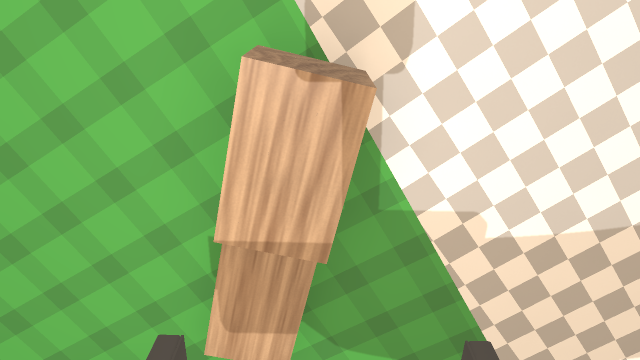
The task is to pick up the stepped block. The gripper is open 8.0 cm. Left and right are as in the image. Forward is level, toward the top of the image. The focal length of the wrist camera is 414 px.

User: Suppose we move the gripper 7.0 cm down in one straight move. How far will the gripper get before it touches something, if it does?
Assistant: About 6.4 cm

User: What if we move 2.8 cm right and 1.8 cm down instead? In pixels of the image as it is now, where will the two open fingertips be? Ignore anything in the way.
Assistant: (287, 314) and (528, 319)

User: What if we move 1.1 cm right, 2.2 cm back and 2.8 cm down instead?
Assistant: (246, 341) and (459, 345)

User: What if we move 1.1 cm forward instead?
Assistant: (182, 328) and (465, 333)

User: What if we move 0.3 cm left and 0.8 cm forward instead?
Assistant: (171, 334) and (452, 340)

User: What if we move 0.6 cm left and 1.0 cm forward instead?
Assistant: (161, 329) and (444, 335)
